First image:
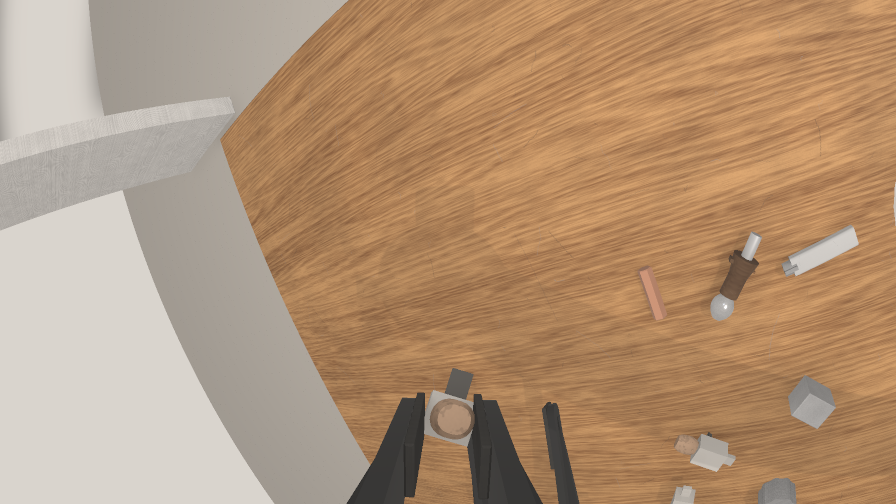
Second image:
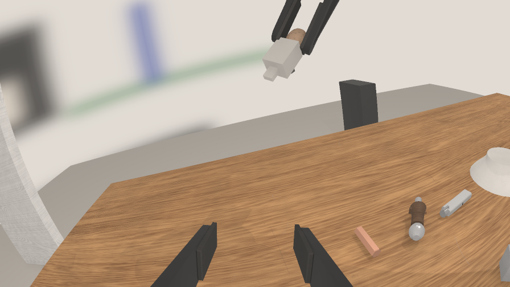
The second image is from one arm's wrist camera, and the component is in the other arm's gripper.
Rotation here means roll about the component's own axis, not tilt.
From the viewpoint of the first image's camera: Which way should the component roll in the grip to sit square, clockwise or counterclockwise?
Counterclockwise
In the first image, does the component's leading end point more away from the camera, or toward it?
Away
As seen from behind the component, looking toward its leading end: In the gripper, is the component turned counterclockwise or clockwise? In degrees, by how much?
Clockwise, 16 deg
